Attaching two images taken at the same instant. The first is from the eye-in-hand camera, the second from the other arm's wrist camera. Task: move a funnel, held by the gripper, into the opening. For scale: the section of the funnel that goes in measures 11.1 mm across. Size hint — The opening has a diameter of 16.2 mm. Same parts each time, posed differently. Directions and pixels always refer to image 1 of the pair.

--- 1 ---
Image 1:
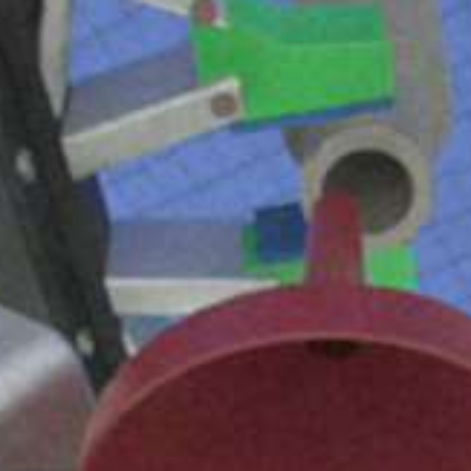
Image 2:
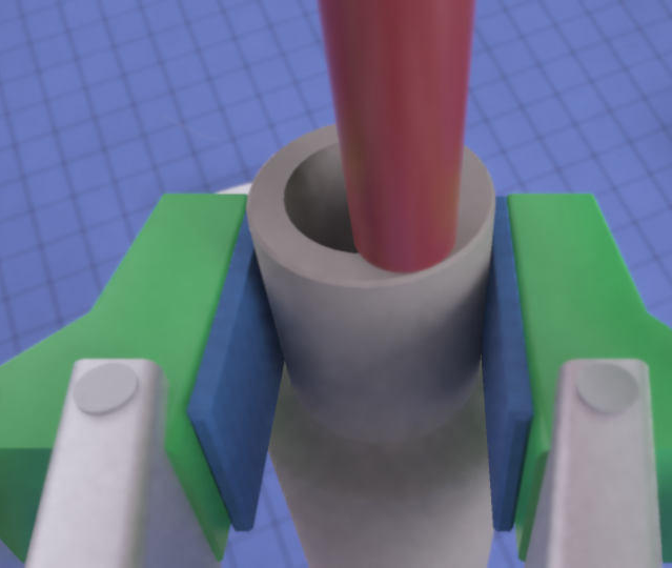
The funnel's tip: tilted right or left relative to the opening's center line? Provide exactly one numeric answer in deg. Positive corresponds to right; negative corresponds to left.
0.0
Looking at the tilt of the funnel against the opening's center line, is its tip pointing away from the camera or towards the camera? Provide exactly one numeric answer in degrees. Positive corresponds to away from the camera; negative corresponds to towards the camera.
0.0

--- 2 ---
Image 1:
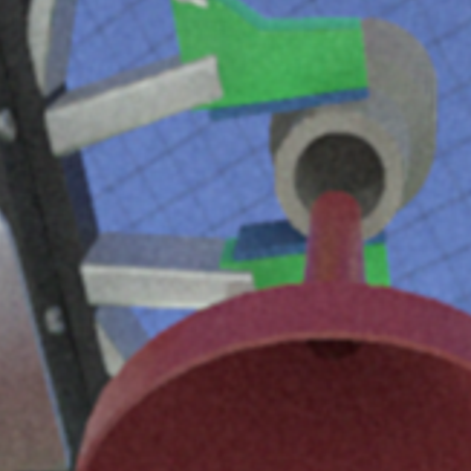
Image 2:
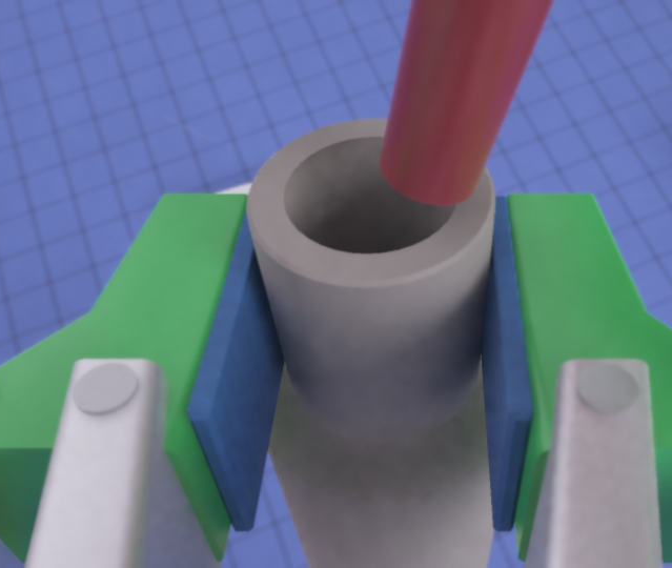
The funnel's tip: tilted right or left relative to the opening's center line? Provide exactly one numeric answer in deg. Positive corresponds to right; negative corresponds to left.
-4.1
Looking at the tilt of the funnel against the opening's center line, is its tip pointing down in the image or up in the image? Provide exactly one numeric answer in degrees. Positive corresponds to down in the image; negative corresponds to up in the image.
-13.2

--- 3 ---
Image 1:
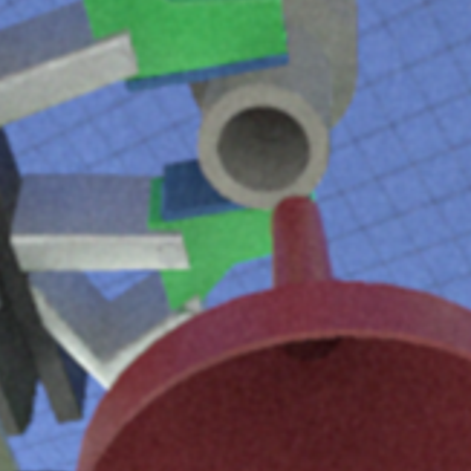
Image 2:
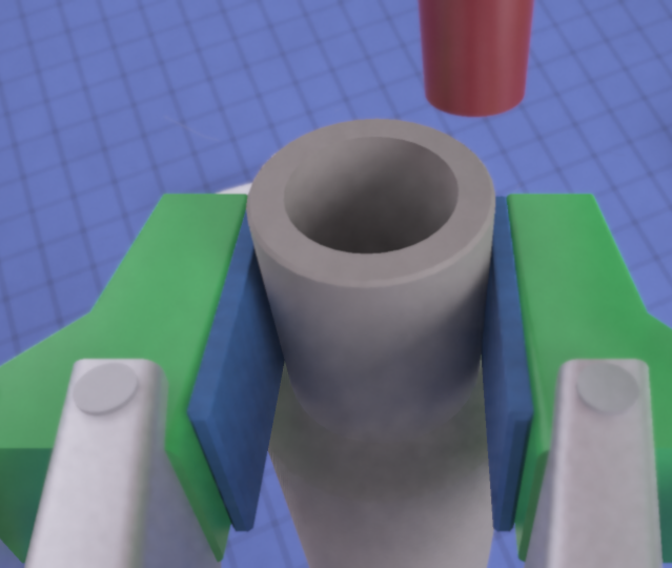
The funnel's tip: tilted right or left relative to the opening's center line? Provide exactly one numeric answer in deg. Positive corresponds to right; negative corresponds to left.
-4.6
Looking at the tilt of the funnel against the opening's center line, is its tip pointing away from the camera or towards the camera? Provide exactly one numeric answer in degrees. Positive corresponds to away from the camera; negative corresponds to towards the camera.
3.1
